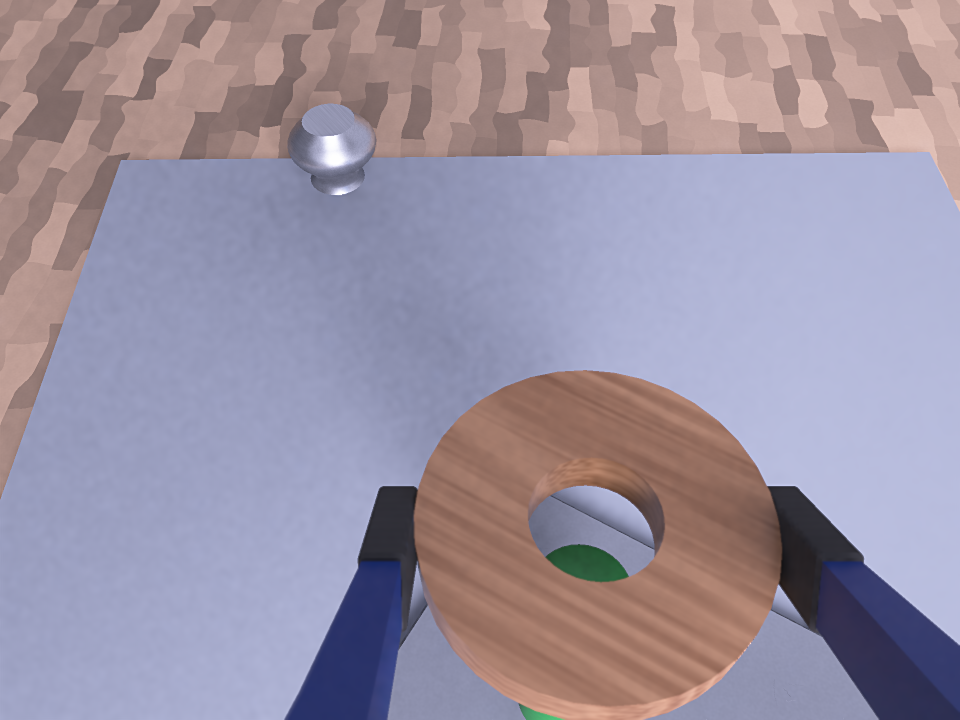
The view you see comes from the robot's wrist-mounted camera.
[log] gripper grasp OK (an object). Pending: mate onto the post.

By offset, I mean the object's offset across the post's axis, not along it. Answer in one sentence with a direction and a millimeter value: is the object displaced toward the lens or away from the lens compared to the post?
It is displaced 3.2 mm away from the lens.
